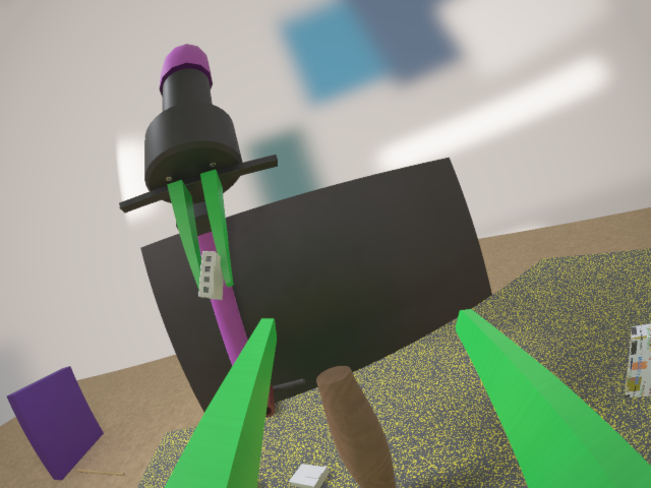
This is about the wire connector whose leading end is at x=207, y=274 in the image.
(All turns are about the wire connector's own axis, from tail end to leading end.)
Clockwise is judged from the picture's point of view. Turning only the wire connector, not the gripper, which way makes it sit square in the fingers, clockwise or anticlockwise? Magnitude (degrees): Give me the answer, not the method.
20 degrees anticlockwise

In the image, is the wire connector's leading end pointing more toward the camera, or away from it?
Toward

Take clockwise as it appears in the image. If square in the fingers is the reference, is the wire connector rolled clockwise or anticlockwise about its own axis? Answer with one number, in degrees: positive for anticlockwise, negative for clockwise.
-20

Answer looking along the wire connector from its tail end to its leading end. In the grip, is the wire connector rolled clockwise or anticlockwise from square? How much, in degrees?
20 degrees anticlockwise
